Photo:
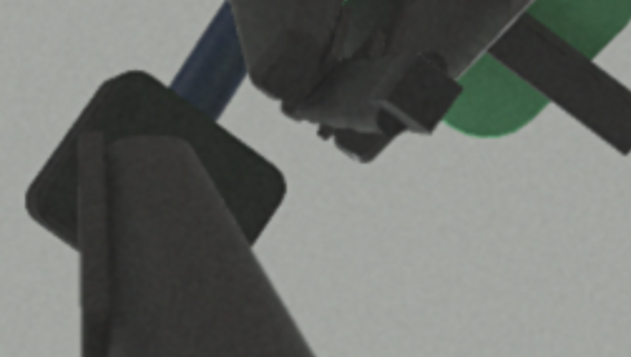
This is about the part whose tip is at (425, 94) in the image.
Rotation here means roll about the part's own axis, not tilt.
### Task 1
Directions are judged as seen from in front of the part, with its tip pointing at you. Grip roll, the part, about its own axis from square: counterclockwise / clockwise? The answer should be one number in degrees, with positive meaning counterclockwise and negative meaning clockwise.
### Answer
0
